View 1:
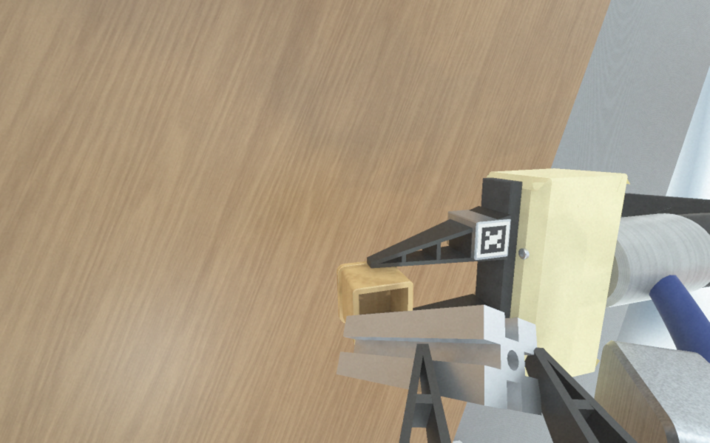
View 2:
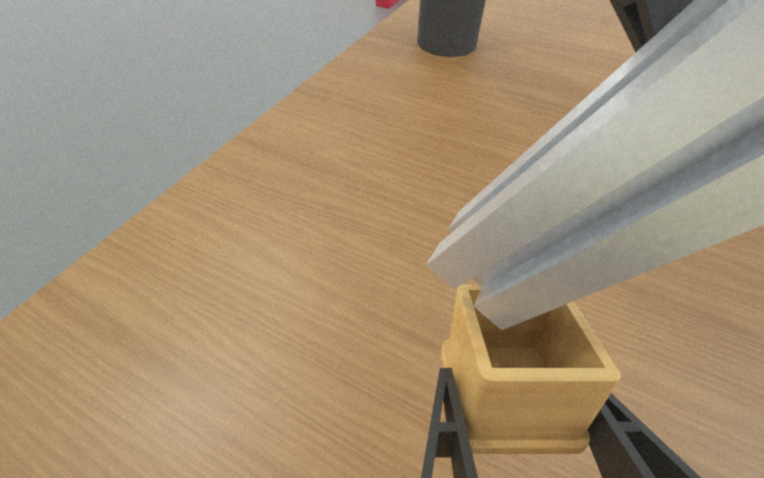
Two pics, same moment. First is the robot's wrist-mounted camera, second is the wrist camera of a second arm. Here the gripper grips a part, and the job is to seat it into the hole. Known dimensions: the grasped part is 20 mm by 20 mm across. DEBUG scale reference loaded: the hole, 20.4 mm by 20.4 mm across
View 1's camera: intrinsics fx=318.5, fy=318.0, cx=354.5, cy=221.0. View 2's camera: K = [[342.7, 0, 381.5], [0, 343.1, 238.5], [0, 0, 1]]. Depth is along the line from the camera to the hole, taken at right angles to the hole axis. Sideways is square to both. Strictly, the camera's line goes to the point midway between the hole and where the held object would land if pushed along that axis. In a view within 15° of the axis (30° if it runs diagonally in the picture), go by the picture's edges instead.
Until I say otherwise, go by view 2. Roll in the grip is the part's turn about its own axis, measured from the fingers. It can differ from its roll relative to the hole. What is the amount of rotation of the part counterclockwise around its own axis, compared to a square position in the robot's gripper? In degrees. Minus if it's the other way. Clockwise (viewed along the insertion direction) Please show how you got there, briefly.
Across its tip, its midline runs from [443, 235] to [513, 295]
Square in the fingers, that would run from [441, 240] to [514, 289]
So it's rolled about 9° clockwise
Final answer: -9
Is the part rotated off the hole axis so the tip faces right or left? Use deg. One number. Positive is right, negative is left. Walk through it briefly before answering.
Tip at [478, 265]
30 mm back along its center line: [607, 181]
If it were straight, that would be at [506, 126]
The difference has a component of 112.5 px right
At about 6.83 px/mm, that's 112.5 / 6.83 = 16.5 mm
Its tail end leans asin(16.5 / 30) = 33° that way, so its tip points left
Final answer: -33
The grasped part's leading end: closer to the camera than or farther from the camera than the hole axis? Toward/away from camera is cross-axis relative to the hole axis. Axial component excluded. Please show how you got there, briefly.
View 2: tip at [478, 265], hole at [528, 324]
View 1: tip at [364, 349], hole at [384, 314]
Let g be the gap along the axis, d the offset away from view 2's camera, and s the offset to the right in view 2
s ≈ -12.5 mm
In view 2 it looks 7.9 mm out along the axis: 0.73 g + 0.68 d + 0.08 s = 7.9
In view 1 it looks 5.9 mm out along the axis: 0.57 g - 0.68 d - 0.46 s = 5.9
Solving: g = 7.0 mm, d = 5.6 mm
Final answer: farther
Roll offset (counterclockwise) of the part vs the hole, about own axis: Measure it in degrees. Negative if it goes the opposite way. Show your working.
Across its tip, its midline runs from [443, 235] to [513, 295]
Matched to the hole, that would run from [439, 251] to [514, 278]
So it's rolled about 27° clockwise
Final answer: -27
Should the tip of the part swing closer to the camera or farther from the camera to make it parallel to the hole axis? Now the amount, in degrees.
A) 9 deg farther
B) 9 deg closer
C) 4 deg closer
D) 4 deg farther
B
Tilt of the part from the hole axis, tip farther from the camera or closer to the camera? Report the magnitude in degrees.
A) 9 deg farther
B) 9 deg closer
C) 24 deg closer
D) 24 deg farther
A
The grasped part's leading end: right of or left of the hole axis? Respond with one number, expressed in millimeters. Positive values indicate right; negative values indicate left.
-12.5
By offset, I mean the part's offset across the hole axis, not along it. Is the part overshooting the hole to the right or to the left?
left
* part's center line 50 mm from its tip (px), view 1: [476, 357]
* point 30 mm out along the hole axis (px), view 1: [417, 362]
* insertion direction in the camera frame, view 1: [-0.25, -0.22, 0.94]
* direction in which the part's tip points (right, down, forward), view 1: [-0.54, 0.28, 0.80]
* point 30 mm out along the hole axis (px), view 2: [575, 190]
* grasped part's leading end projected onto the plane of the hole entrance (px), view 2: [473, 289]
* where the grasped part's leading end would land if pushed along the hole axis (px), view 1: [359, 338]
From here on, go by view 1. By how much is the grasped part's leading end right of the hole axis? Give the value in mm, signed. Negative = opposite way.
-13.2
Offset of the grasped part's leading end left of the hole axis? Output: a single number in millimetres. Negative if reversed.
13.2
